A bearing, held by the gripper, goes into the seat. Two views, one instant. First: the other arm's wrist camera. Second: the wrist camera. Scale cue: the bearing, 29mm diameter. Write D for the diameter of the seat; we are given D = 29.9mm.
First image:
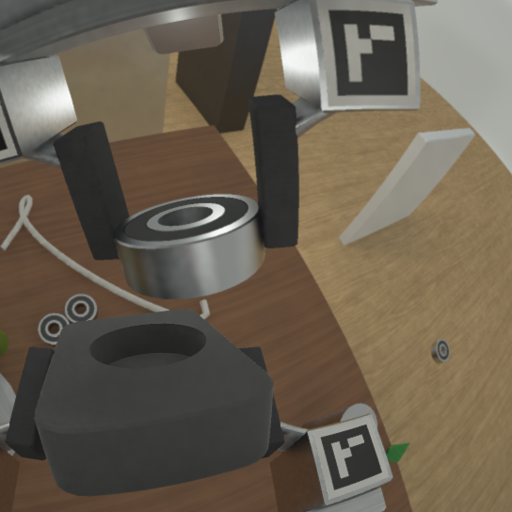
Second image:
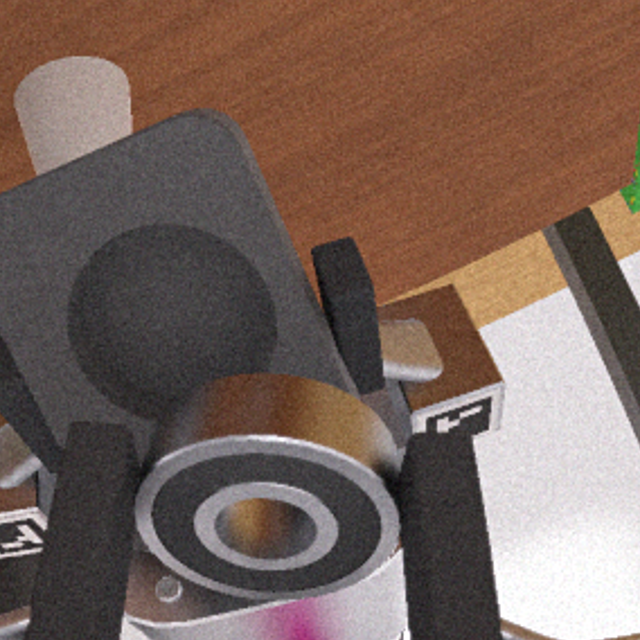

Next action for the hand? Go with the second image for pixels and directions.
Swing the bearing's back end 18° towards the camera, pivoting on its leading end. Shift the bearing 16 mm left and 6 mm towards the camera. Then guide it straight in.
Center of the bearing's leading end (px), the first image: [194, 260]
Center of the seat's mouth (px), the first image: [147, 342]
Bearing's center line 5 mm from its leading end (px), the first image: [189, 237]
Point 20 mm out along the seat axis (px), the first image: [139, 265]
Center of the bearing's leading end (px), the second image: [272, 466]
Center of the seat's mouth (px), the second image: [170, 328]
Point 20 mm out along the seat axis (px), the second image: [146, 384]
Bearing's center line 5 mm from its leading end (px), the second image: [268, 498]
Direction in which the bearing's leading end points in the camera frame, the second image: [0.07, -0.39, 0.92]
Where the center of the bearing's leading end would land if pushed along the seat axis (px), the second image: [273, 392]
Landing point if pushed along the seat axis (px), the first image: [200, 358]
